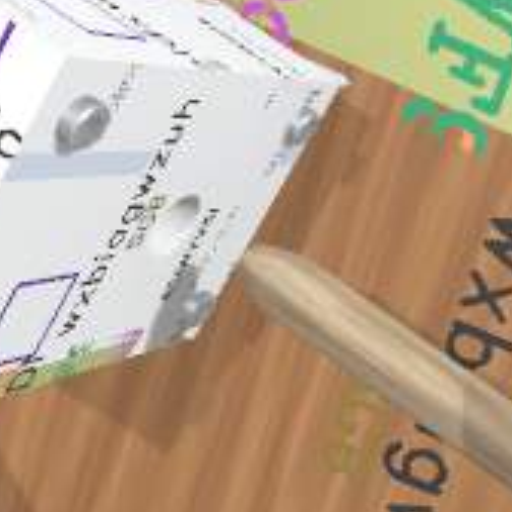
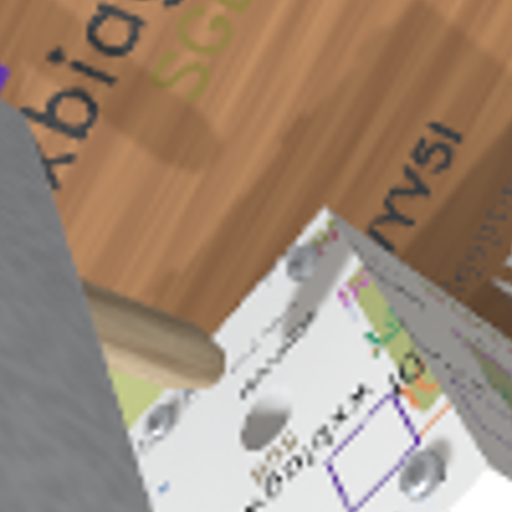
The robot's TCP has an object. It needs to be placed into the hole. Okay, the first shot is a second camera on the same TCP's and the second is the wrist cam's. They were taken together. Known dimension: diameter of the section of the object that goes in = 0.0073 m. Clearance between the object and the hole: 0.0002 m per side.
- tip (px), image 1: (254, 263)
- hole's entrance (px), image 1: (174, 226)
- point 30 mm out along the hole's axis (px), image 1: (431, 391)
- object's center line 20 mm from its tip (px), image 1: (399, 365)
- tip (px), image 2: (209, 367)
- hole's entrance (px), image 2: (266, 418)
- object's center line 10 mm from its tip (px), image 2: (142, 341)
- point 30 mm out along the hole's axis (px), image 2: (43, 277)
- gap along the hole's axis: 7.1 mm
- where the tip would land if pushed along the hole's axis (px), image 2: (258, 397)
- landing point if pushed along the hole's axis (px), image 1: (193, 224)

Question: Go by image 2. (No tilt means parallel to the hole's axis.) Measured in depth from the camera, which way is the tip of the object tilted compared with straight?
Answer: Away from the camera

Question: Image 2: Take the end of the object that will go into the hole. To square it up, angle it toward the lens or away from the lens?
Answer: Toward the lens

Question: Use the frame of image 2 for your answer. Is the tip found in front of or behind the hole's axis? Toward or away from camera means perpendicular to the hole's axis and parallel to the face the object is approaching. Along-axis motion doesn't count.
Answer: behind

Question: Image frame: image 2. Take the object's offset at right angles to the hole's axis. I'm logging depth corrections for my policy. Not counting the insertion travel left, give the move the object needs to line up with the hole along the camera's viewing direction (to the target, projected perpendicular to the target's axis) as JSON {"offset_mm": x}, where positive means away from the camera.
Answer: {"offset_mm": -3.8}

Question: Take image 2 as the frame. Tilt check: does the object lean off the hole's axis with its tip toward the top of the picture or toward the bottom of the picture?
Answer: up

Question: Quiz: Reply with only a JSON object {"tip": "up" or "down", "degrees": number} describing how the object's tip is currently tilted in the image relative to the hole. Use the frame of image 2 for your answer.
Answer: {"tip": "up", "degrees": 9}
